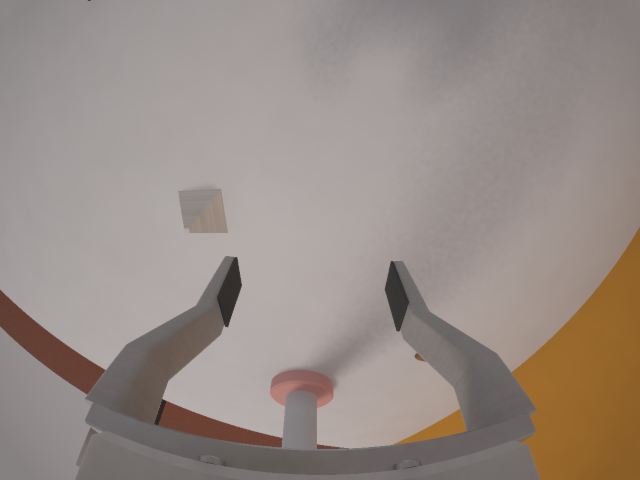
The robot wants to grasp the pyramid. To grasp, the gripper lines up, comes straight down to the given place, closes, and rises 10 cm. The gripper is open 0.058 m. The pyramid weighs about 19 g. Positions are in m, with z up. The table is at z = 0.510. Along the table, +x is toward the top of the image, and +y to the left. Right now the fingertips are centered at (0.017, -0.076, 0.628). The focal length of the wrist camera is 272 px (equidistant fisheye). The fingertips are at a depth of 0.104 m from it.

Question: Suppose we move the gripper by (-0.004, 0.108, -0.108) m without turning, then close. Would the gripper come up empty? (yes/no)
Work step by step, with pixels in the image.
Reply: Open fingertips: (153, 195) and (214, 193)
Their height above the table: 0.011 m
Way in: clear.
The fingers overlap it by 0.003 m from their tips.
They meet a corner or a slope.
That's too steep for friction to hold.
Answer: yes

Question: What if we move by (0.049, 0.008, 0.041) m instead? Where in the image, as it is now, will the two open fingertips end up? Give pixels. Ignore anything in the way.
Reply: (123, 193) and (429, 196)

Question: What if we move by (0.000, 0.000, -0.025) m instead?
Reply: (252, 239) and (376, 243)
